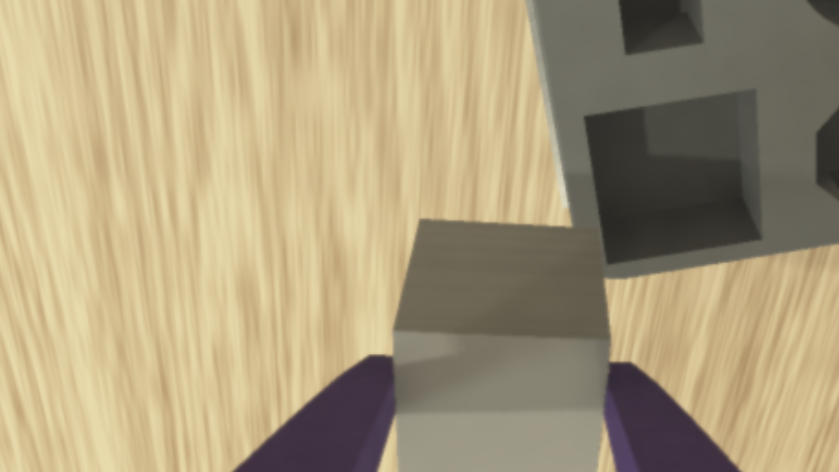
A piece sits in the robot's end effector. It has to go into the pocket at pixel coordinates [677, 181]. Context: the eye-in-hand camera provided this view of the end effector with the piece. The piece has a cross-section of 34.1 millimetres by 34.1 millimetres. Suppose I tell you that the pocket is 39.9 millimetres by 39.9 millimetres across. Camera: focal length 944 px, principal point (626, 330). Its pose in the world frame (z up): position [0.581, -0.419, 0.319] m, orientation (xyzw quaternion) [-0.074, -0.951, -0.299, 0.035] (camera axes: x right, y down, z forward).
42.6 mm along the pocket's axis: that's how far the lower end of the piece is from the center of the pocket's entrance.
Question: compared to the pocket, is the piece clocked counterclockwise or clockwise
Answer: clockwise

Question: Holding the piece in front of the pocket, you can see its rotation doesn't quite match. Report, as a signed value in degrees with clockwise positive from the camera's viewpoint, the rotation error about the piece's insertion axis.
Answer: +12.8 degrees

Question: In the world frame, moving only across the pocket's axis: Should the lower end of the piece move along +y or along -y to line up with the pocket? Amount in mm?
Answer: +y, 1.4 mm

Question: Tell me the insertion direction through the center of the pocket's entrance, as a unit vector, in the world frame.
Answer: [0.00, 0.00, -1.00]

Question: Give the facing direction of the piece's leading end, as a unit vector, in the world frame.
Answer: [-0.03, 0.04, -1.00]

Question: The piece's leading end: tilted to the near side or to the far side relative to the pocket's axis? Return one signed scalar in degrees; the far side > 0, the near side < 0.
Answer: 2.3

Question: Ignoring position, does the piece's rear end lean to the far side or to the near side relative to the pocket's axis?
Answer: near side

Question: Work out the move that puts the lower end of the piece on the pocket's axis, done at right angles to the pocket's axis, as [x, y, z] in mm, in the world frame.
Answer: [-41.5, 1.4, 0.0]

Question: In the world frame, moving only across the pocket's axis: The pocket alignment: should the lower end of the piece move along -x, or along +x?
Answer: -x

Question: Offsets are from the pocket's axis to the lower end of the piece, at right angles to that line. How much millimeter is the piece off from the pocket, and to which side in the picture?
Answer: 41.5 mm to the left

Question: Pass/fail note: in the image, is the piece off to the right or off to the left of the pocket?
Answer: Off to the left
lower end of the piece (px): (507, 299)
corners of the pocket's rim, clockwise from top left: (583, 115), (756, 88), (762, 239), (606, 265)
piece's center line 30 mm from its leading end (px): (502, 386)
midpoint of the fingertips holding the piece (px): (502, 369)
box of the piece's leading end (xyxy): [419, 218, 598, 372]
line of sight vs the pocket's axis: 27.2 degrees
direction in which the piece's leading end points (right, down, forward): [-0.08, -0.54, 0.84]
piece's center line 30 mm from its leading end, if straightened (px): (508, 391)
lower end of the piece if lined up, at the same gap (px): (710, 272)
